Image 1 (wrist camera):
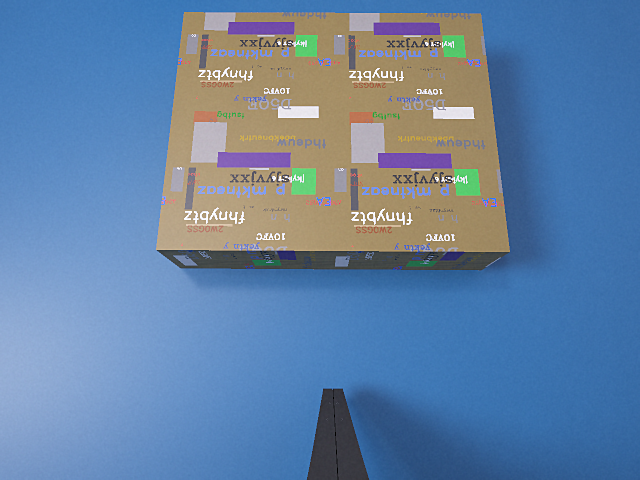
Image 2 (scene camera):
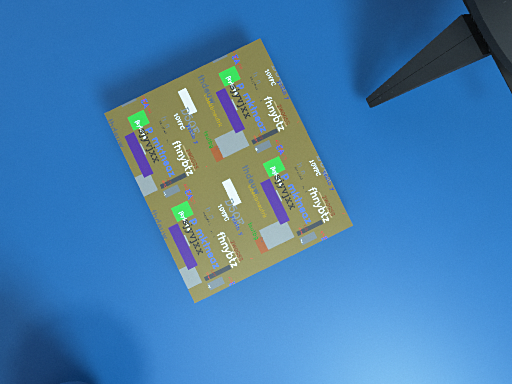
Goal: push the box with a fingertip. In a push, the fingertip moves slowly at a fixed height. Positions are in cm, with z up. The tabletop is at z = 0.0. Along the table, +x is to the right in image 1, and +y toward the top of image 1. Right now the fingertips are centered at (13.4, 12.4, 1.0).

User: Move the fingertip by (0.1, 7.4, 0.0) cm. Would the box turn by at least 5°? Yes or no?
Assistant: No

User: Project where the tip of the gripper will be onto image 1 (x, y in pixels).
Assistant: (332, 188)

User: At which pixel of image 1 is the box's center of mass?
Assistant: (331, 140)

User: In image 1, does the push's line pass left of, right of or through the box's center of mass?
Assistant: Through it

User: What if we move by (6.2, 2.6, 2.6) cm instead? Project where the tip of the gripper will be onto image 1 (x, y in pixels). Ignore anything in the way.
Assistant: (543, 304)

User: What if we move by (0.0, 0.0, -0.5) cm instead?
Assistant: (332, 392)

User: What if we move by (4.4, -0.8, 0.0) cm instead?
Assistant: (465, 417)
